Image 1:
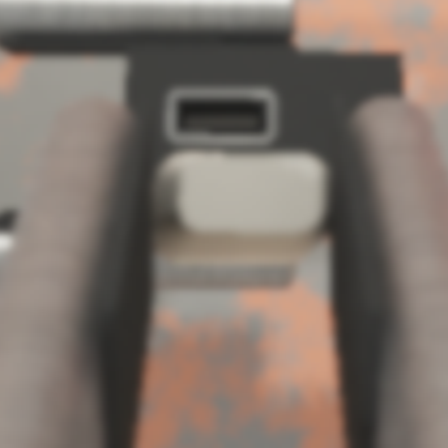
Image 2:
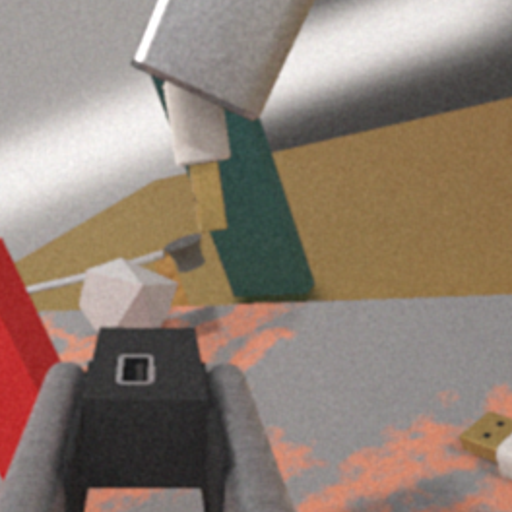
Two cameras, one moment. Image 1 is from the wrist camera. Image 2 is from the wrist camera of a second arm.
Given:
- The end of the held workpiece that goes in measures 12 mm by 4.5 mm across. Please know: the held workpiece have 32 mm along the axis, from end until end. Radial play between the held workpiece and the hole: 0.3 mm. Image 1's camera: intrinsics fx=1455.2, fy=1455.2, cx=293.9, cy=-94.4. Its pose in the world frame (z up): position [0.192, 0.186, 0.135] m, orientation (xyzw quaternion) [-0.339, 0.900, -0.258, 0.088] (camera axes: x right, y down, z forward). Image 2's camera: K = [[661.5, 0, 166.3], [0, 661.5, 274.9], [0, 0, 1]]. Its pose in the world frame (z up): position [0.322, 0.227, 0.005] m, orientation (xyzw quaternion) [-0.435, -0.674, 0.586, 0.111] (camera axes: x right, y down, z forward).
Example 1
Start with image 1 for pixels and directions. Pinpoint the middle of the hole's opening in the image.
[221, 116]
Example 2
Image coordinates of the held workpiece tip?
[220, 234]
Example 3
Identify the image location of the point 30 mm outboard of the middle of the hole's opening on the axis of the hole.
[225, 111]
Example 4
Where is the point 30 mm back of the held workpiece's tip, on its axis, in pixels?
[248, 196]
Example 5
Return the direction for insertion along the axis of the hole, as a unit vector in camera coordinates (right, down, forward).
[-0.06, 0.16, 0.99]
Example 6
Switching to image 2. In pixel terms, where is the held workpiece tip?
[211, 226]
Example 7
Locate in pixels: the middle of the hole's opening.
[135, 368]
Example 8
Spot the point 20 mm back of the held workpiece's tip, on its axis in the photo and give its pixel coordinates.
[195, 116]
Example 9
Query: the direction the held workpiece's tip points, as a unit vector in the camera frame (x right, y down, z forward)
[0.16, 0.97, 0.18]
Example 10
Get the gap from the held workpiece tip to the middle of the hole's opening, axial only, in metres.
0.028 m
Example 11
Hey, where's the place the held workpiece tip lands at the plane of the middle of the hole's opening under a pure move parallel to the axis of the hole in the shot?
[206, 370]
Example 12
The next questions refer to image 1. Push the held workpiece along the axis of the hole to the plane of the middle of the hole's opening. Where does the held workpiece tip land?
[217, 220]
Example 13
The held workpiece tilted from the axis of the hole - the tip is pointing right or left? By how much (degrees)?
Left, 4 degrees
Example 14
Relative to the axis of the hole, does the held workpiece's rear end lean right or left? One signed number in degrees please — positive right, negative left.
4
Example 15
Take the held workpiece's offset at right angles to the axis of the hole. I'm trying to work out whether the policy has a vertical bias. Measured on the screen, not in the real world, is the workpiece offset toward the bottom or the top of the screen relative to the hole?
Bottom
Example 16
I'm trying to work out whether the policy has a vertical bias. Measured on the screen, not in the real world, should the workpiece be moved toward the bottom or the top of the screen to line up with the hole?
Top
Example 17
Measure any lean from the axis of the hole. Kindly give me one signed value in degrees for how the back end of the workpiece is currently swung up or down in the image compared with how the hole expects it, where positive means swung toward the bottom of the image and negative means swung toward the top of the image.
-10°
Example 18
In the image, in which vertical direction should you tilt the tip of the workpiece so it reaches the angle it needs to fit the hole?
Up
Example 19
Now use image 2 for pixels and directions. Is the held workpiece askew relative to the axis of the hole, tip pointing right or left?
Right
